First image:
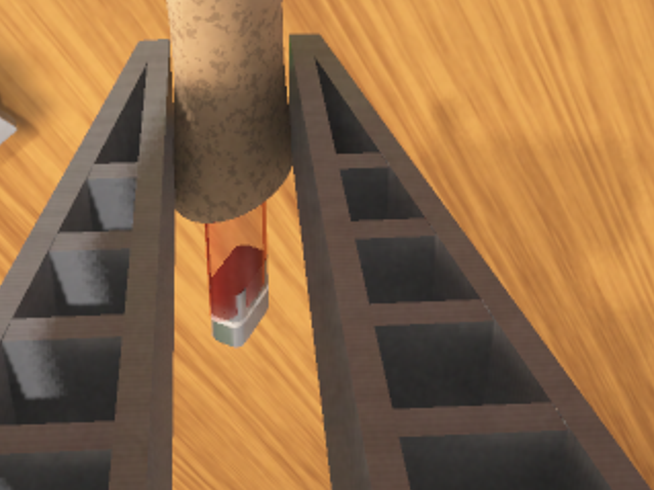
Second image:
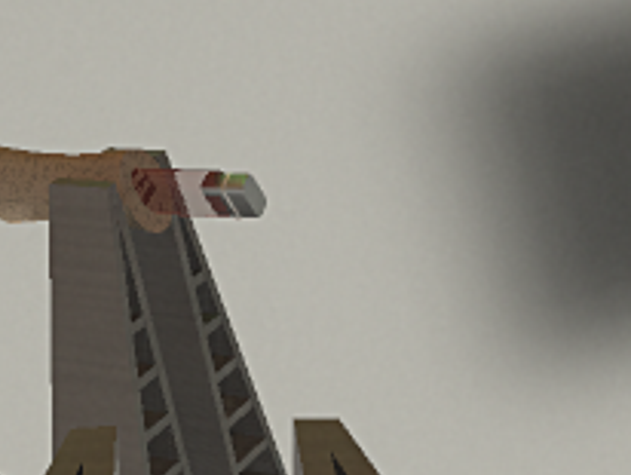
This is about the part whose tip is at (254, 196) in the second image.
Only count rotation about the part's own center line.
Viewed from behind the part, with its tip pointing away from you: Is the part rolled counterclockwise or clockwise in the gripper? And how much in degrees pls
29.8° clockwise

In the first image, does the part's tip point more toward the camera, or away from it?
Away

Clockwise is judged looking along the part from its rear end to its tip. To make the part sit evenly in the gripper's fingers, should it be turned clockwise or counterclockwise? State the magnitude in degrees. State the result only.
29.8° counterclockwise

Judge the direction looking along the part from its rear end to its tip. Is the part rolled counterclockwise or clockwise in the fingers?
Clockwise
